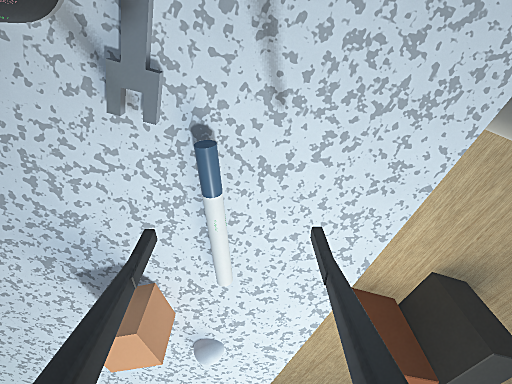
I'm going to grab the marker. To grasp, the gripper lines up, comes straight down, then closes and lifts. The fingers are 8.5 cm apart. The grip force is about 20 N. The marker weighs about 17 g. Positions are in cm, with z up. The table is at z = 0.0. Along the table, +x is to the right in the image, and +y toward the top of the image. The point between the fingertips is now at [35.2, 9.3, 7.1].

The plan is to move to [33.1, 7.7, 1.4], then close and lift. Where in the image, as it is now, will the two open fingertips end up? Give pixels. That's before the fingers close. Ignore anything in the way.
[154, 202] and [265, 200]

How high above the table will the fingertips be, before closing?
1.4 cm

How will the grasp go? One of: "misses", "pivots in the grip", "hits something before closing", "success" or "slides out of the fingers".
slides out of the fingers

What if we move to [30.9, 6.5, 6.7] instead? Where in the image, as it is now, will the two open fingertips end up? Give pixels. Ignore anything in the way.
[97, 265] and [235, 263]
